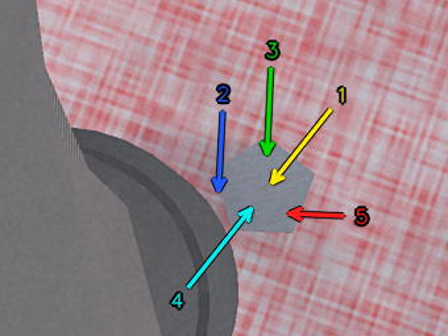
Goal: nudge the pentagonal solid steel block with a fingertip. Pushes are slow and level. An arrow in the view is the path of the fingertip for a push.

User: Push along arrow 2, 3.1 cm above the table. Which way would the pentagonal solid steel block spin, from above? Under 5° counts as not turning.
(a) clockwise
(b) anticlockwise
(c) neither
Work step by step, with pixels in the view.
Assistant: The push goes from (222, 112) to (218, 189).
In the view, it goes mostly down.
The center of mass is at (264, 190).
The push's line passes left of the center of mass.
Pushing down, left of the center of mass, turns it counterclockwise.
Answer: b
